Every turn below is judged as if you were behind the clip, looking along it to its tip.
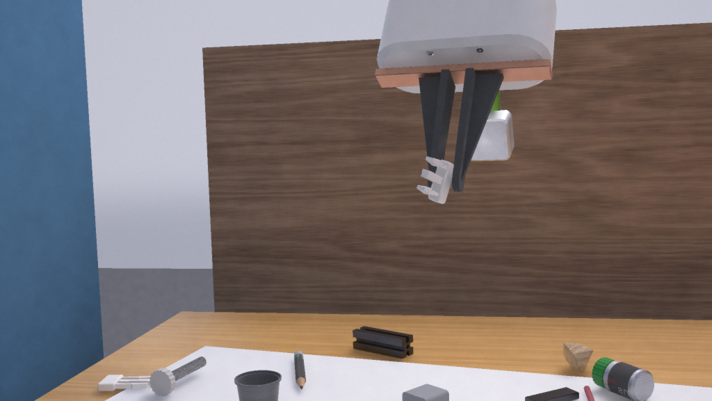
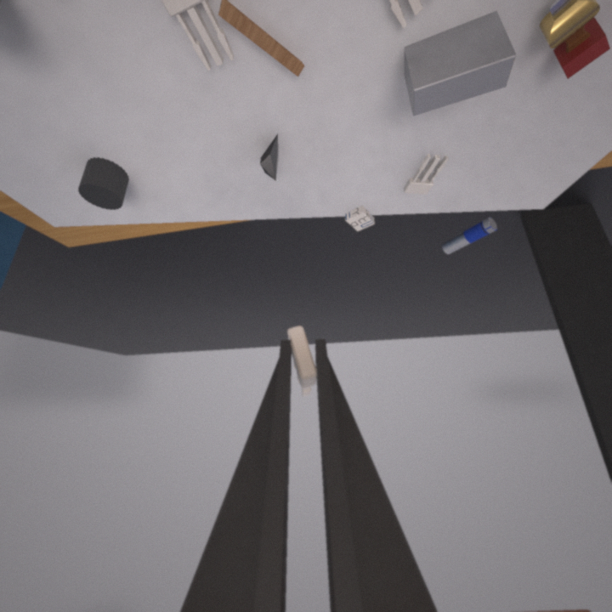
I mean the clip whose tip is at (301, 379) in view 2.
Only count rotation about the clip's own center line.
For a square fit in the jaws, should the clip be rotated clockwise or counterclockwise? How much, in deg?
Clockwise, 15°
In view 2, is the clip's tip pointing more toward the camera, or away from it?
Away
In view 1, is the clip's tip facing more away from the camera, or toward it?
Toward
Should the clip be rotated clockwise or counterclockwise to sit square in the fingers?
Clockwise
